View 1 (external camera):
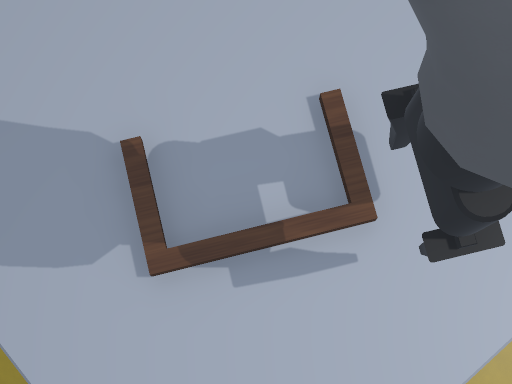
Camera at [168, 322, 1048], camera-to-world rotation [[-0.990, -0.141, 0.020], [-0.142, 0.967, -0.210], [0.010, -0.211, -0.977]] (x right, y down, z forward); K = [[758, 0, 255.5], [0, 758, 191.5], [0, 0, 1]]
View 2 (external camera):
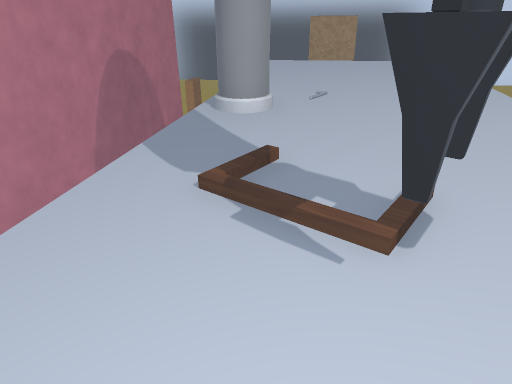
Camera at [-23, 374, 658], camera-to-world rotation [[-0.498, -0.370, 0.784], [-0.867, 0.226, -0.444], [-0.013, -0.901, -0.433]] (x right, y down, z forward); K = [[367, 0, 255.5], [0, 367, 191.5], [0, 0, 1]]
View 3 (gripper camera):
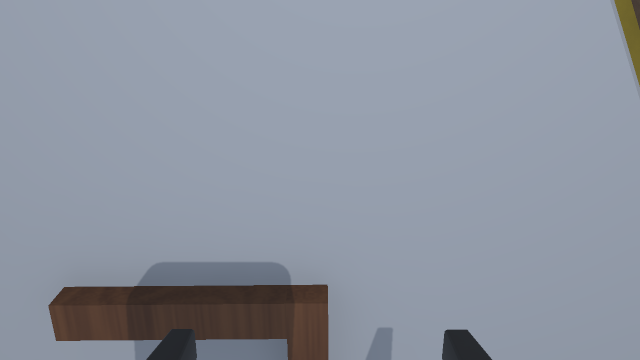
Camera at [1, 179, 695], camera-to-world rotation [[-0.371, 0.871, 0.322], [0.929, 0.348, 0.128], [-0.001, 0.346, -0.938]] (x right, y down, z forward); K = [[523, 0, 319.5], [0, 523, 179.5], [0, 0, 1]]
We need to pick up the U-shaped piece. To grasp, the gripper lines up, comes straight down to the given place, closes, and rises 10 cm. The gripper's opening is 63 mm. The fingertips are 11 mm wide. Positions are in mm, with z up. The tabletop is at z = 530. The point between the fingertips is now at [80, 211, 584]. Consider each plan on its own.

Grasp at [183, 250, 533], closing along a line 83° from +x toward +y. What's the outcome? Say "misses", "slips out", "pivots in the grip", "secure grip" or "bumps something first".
slips out

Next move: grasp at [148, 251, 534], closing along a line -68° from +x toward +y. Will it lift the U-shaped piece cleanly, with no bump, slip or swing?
Yes.

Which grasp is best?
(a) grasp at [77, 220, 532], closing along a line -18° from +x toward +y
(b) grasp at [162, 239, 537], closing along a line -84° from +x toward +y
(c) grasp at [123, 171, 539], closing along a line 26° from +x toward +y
(c)

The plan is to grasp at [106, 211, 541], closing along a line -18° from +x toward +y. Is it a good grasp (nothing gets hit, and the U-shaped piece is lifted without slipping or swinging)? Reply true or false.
false

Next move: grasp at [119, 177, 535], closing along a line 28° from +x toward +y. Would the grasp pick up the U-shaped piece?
Yes

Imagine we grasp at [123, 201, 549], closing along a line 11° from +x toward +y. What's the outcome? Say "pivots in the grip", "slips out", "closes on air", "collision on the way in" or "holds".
closes on air

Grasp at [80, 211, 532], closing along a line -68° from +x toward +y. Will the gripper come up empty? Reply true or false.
true

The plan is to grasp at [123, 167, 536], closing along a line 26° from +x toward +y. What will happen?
It's held firmly, and lifts cleanly.

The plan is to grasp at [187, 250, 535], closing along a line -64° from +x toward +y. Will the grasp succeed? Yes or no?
Yes

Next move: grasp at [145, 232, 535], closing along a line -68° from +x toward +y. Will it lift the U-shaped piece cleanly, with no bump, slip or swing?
Yes.
